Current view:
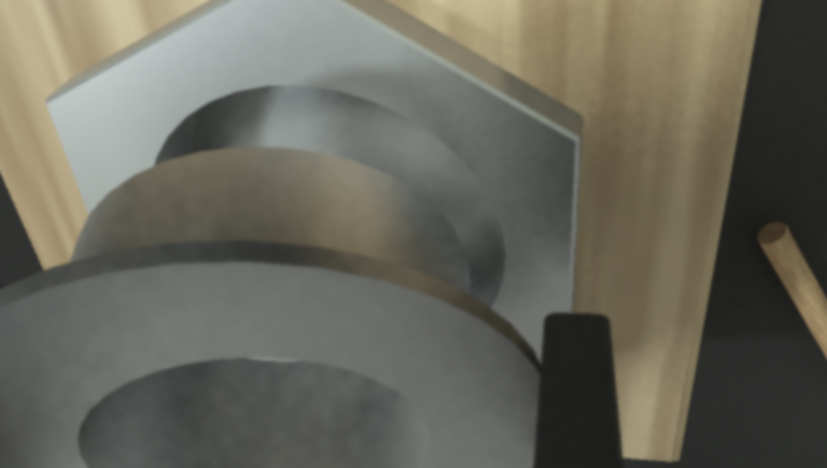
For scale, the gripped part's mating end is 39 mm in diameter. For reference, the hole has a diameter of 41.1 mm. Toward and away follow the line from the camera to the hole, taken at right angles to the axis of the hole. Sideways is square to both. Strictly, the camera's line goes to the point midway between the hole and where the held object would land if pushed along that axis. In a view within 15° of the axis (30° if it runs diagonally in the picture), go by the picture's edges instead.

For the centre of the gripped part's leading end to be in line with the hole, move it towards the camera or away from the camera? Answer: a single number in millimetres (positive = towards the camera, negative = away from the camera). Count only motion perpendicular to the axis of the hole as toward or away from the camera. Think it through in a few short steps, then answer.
Leading end at [283, 282], hole at [329, 242]
Gap along the axis ≈ 8.8 mm
Pushed straight in, it lands at [310, 232]
Its miss has a component of 2.1 px towards the camera
Scale that way ≈ 6.39 px/mm
Offset = 2.1 / 6.39 = 0.3 mm
=> -0.3
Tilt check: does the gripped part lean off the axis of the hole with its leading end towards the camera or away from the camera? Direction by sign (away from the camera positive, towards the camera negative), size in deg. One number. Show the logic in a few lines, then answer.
If it were straight, the gripped part would be seen about 47° from end-on
It's seen about 51° from end-on
Its rear end leans 51 - 47 = 4° away from the camera, so its leading end points towards the camera
=> -4
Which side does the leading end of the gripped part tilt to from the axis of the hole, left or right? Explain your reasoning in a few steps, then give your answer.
Leading end at [283, 282]
10 mm back along its center line: [273, 362]
If it were straight, that would be at [247, 351]
The difference has a component of 28.8 px right
At about 10.61 px/mm, that's 28.8 / 10.61 = 2.7 mm
Its rear end leans asin(2.7 / 10) = 16° that way, so its leading end points left
=> Left
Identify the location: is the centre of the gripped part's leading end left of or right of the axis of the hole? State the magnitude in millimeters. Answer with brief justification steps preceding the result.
Leading end at [283, 282], hole at [329, 242]
Gap along the axis ≈ 8.8 mm
Pushed straight in, it lands at [310, 232]
Its miss has a component of 21.4 px left
Scale that way ≈ 8.95 px/mm
Offset = 21.4 / 8.95 = 2.4 mm
=> Left, 2.4 mm
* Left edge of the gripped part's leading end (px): [78, 239]
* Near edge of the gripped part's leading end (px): [348, 159]
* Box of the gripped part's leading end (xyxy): [76, 146, 467, 383]
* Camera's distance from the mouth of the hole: 10.1 cm
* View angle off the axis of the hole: 44 degrees
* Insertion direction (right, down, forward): [0.07, -0.58, 0.81]
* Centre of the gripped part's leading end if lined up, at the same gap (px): [304, 294]
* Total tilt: 16 degrees
